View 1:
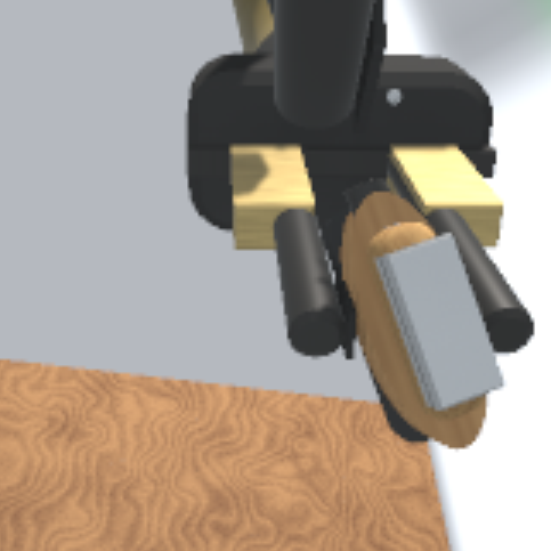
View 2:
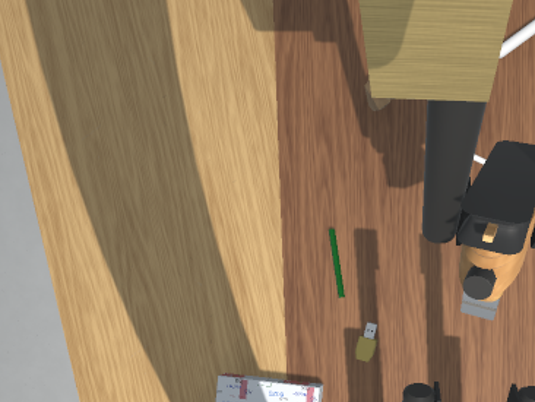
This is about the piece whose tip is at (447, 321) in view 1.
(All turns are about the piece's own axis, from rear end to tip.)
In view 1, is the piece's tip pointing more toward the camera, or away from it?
Toward
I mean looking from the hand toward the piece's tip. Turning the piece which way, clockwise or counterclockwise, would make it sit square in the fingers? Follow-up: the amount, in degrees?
Counterclockwise, 19.3°
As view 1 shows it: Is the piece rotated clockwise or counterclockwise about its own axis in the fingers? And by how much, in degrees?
Counterclockwise, 19.3°
